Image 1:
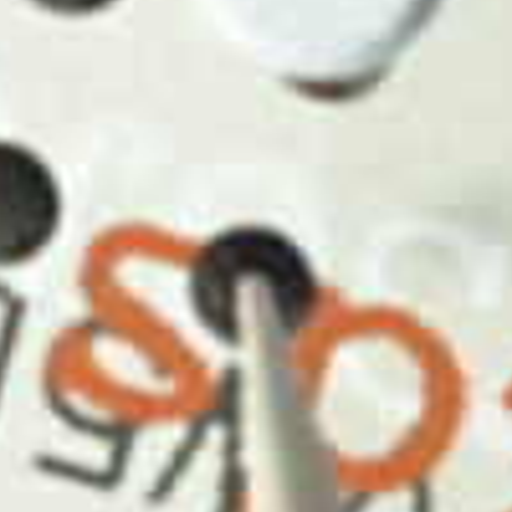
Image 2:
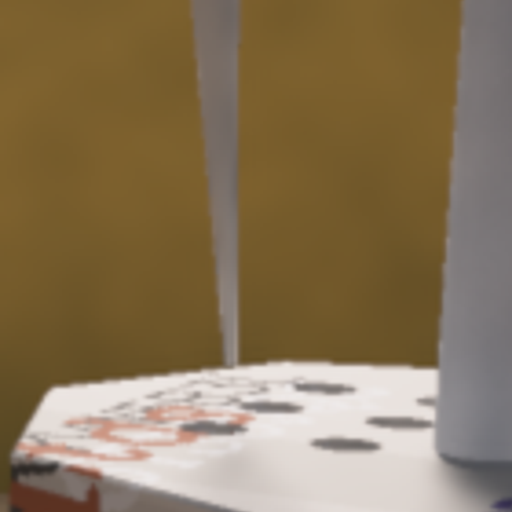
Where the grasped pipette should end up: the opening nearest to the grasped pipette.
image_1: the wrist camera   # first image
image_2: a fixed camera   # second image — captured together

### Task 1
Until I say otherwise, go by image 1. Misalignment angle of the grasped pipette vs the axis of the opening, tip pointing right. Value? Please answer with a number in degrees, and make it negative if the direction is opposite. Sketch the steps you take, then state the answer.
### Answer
Tip at (253, 287)
20 mm back along its center line: (282, 426)
If it were straight, that would be at (206, 393)
The difference has a component of 73.4 px right
At about 23.4 px/mm, that's 73.4 / 23.4 = 3.1 mm
Its back end leans asin(3.1 / 20) = 9° that way, so its tip points left
Final answer: -9
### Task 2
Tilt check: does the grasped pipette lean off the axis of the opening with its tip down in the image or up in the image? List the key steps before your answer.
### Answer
Tip at (253, 287)
20 mm back along its center line: (282, 426)
If it were straight, that would be at (206, 393)
The difference has a component of 35.2 px down in the image
At about 22.71 px/mm, that's 35.2 / 22.71 = 1.5 mm
Its back end leans asin(1.5 / 20) = 4° that way, so its tip points up in the image
Final answer: up
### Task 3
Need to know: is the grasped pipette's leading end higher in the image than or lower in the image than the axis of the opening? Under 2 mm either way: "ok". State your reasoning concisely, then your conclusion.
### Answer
Tip at (253, 287), opening at (252, 288)
Gap along the axis ≈ 6.1 mm
Pushed straight in, it lands at (265, 258)
Its miss has a component of 29.8 px up in the image
Scale that way ≈ 20.08 px/mm
Offset = 29.8 / 20.08 = 1.5 mm
Final answer: ok
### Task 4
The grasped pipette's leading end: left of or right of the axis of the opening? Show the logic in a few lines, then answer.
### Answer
Tip at (253, 287), opening at (252, 288)
Gap along the axis ≈ 6.1 mm
Pushed straight in, it lands at (265, 258)
Its miss has a component of 14.3 px right
Scale that way ≈ 20.45 px/mm
Offset = 14.3 / 20.45 = 0.7 mm
Final answer: right
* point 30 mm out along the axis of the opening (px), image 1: (181, 451)
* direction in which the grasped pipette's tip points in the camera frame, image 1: [-0.16, -0.40, 0.90]
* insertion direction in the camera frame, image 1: [0.00, -0.33, 0.94]
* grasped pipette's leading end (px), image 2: (231, 363)
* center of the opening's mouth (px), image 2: (212, 427)
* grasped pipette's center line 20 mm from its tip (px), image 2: (221, 145)
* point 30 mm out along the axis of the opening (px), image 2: (229, 94)
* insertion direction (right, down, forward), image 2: [-0.02, 0.97, 0.24]
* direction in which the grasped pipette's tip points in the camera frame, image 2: [0.09, 0.92, 0.37]
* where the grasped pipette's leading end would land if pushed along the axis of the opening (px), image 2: (228, 430)
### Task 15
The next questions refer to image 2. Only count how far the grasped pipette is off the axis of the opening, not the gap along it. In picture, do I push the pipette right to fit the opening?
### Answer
No
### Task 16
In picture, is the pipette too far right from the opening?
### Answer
Yes
